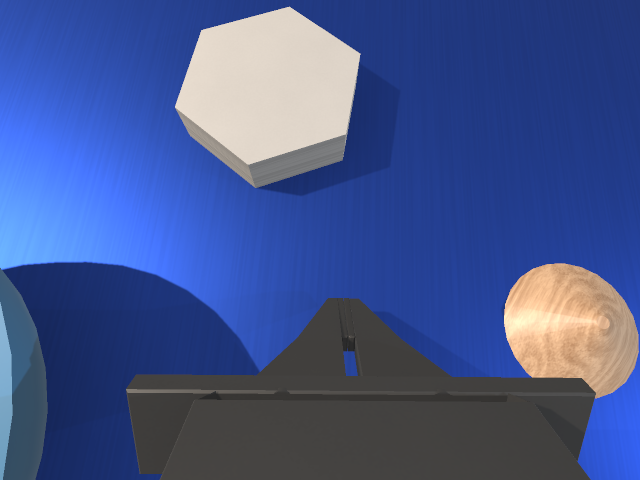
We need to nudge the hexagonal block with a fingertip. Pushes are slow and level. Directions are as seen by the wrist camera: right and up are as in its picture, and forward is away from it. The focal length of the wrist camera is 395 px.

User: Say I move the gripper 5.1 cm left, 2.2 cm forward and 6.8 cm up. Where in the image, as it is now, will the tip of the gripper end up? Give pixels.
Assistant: [220, 137]

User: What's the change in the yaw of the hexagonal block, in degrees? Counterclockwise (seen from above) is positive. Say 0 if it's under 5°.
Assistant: -22
